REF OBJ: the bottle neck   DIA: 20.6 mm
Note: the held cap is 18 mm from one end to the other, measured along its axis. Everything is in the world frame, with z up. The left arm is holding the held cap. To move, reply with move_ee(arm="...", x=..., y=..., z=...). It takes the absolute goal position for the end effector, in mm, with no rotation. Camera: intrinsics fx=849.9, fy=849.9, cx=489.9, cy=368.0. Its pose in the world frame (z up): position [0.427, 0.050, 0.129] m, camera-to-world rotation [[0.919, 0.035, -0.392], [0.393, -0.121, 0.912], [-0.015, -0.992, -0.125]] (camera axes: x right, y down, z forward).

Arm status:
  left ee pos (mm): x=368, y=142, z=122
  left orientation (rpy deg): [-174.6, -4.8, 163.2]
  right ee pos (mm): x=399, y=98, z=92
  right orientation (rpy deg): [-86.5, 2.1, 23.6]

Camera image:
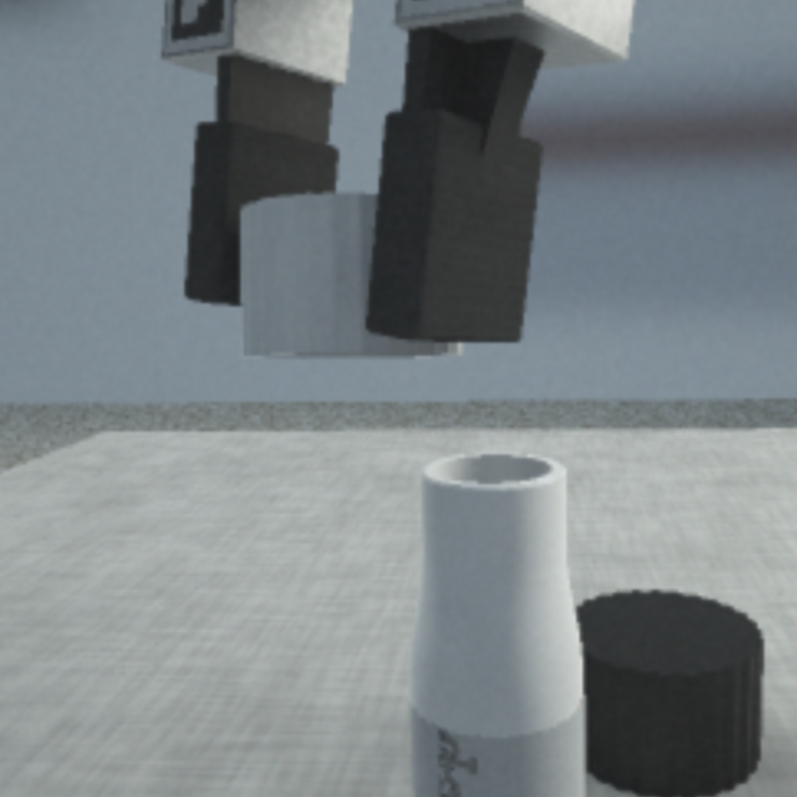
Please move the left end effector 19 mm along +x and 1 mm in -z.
move_ee(arm="left", x=387, y=142, z=121)
